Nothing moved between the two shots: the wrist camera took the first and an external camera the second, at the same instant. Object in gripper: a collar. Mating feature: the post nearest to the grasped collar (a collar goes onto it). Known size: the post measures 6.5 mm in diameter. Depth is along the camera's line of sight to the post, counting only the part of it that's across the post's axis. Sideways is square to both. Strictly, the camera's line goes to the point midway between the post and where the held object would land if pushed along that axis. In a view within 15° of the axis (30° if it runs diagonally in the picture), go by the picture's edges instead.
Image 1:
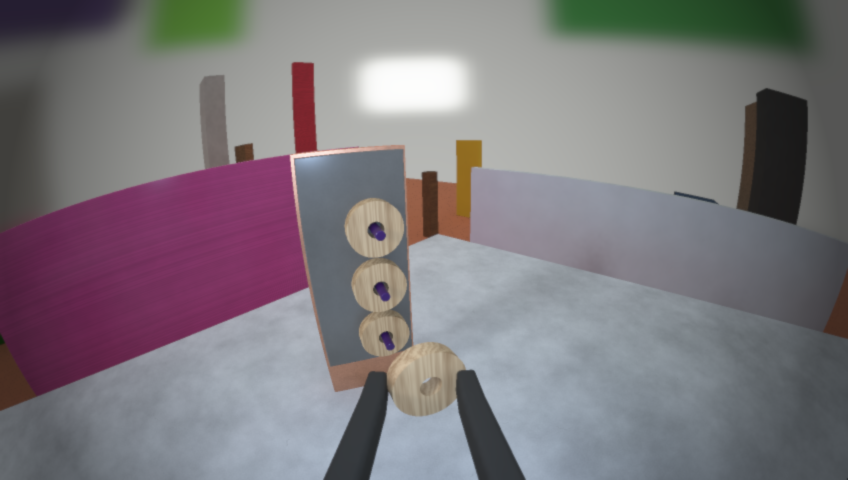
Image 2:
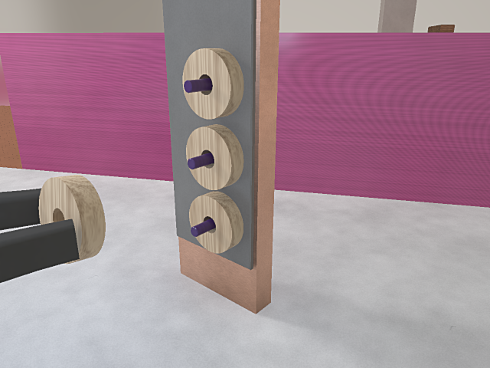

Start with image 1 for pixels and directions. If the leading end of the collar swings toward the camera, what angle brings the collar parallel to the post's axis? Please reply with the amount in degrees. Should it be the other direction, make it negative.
7
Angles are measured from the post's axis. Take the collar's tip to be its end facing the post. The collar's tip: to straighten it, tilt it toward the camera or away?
Toward, by 7°.
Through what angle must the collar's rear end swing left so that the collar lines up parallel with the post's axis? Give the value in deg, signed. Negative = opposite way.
3
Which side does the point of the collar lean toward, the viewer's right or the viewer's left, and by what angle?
The viewer's left, 3°
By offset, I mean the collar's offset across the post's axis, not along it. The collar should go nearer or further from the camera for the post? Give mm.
Nearer, 9 mm.
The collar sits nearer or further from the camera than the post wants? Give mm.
Further, 9 mm.
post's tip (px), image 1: (385, 297)
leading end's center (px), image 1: (422, 374)
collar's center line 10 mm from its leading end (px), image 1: (430, 385)
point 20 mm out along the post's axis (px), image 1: (394, 313)
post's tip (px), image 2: (190, 164)
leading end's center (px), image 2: (82, 216)
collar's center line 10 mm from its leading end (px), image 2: (60, 220)
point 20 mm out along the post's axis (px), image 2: (162, 172)
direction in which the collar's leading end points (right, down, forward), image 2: [0.63, -0.13, 0.76]
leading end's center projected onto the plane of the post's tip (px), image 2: (191, 179)
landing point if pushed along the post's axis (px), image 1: (386, 309)
